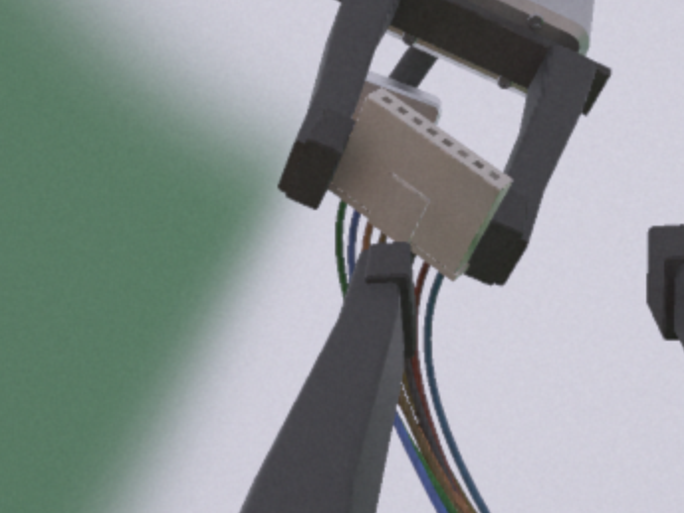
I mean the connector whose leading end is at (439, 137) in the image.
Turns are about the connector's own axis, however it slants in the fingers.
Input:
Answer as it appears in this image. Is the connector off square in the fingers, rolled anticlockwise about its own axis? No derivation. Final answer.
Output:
no

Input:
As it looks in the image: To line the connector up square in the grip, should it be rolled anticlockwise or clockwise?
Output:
anticlockwise
